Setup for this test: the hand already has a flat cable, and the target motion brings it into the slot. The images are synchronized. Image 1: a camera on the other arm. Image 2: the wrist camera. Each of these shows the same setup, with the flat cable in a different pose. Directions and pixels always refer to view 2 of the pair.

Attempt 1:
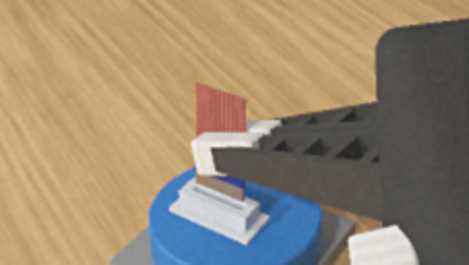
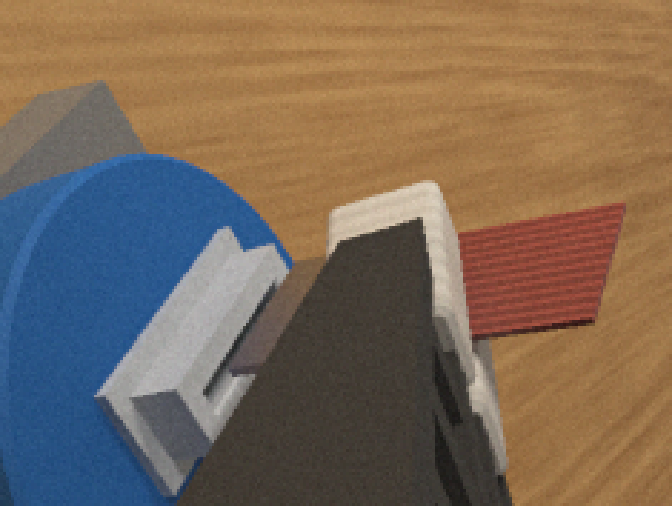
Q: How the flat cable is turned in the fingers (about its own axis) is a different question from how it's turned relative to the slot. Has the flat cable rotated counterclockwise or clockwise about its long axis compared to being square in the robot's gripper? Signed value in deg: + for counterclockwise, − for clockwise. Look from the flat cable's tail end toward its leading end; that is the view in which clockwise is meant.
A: -1
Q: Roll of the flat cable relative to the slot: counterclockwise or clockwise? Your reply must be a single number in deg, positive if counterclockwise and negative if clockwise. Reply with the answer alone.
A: 0
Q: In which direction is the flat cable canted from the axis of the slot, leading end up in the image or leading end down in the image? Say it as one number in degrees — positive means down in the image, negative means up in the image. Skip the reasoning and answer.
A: -3
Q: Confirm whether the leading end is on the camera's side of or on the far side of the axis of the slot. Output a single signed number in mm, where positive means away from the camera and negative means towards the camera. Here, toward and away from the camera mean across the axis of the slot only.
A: -5.0
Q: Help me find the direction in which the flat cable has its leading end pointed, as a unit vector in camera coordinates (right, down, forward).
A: [-0.87, 0.16, 0.46]

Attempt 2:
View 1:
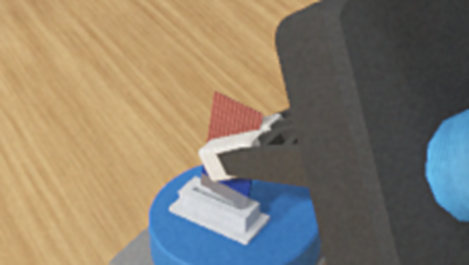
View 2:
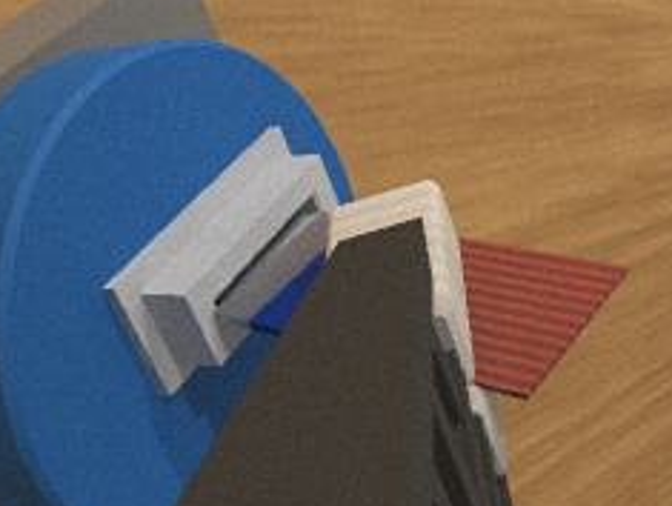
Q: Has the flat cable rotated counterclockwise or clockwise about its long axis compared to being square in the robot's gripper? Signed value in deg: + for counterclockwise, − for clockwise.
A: 0
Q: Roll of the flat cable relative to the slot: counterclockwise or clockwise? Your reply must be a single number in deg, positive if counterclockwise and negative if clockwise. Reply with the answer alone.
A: 0
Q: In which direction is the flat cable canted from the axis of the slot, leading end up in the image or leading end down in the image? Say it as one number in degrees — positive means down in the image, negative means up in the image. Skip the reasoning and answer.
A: -8
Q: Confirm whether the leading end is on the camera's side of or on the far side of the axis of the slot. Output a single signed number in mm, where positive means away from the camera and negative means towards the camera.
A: -1.5
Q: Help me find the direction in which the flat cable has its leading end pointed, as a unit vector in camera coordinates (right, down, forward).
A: [-0.78, -0.16, 0.61]

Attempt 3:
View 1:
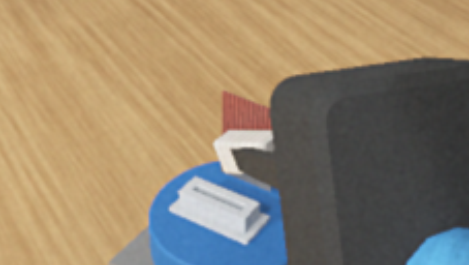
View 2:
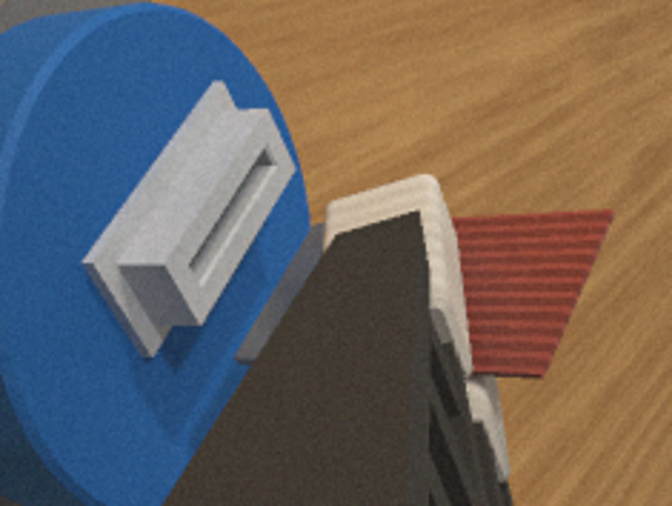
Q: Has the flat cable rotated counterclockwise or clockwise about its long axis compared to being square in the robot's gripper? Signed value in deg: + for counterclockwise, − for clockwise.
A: 14
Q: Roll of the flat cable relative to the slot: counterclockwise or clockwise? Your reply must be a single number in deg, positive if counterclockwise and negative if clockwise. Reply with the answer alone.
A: 6
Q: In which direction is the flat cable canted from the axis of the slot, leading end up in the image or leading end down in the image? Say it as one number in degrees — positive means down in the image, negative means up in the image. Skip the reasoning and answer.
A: 1
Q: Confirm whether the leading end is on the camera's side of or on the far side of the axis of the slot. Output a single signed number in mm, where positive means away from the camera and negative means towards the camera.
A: -2.3
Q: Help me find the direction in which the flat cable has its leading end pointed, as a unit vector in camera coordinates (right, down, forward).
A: [-0.76, 0.02, 0.65]

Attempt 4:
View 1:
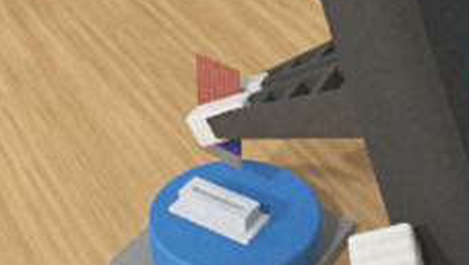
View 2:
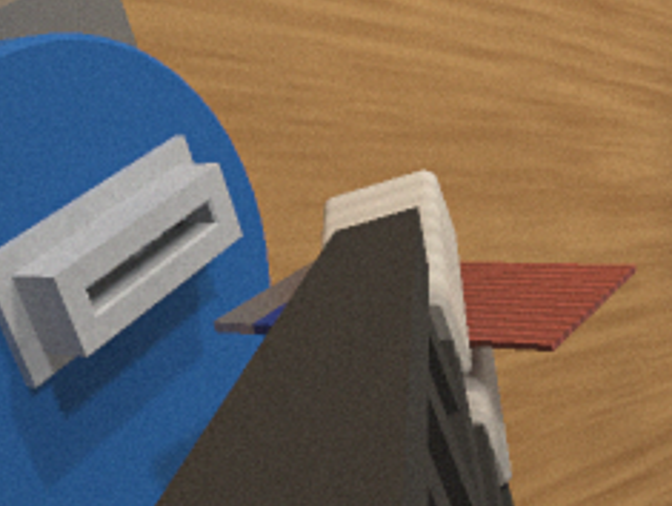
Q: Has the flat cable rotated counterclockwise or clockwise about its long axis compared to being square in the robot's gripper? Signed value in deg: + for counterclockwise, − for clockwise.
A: -15
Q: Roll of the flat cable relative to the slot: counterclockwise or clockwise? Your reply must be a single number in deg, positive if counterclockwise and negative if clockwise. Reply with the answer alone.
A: -8
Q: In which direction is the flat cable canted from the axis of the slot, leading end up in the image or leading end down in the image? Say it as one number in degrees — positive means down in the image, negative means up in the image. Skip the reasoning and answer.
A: 0
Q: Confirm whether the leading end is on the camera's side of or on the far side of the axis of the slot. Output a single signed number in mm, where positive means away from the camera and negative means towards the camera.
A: 5.1
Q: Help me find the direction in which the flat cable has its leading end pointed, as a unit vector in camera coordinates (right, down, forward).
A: [-0.83, -0.02, 0.56]

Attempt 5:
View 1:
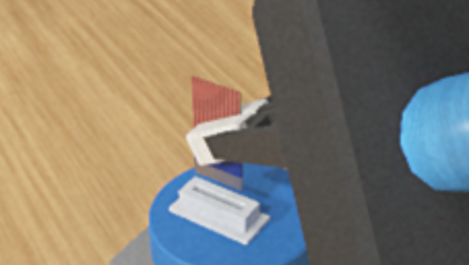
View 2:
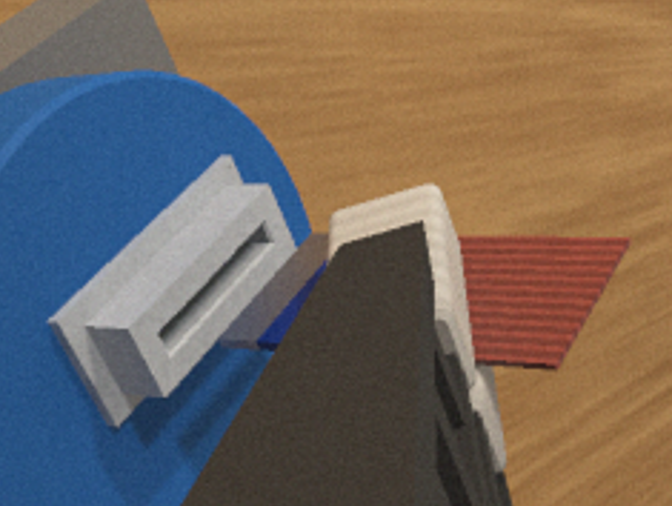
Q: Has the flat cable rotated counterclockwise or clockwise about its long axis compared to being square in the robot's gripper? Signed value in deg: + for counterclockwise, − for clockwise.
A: 0
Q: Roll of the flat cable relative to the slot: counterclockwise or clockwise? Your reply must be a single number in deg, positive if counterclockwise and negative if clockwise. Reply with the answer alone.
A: 0
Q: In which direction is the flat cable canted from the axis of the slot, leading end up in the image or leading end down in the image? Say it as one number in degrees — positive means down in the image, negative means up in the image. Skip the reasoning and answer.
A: 0
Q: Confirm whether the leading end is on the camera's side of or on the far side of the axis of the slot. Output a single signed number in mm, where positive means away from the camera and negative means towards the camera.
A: 0.0
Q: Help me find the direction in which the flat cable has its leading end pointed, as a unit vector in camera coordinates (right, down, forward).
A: [-0.83, -0.02, 0.56]

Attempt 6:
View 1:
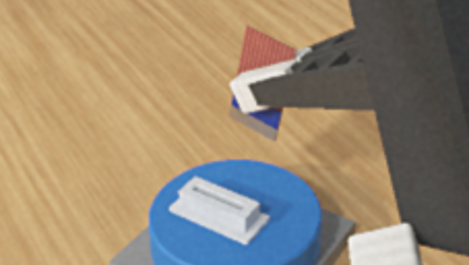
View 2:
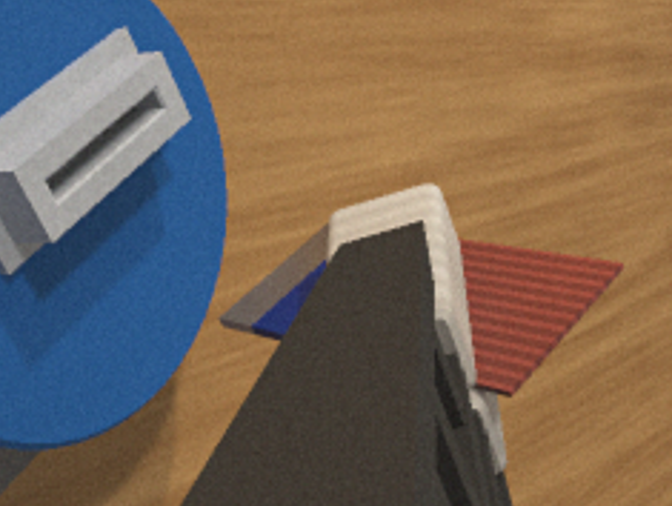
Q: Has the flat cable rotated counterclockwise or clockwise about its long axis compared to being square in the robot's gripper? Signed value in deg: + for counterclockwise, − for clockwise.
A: 0
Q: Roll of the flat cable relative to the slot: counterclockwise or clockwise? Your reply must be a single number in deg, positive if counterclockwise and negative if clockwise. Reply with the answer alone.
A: 0
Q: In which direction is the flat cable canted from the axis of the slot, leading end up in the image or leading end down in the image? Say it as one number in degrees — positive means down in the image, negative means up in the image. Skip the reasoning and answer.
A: -6
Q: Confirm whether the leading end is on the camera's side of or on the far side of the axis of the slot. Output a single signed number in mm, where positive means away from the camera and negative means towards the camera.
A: 3.4
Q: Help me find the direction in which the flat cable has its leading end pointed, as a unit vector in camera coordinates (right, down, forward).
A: [-0.73, -0.13, 0.67]
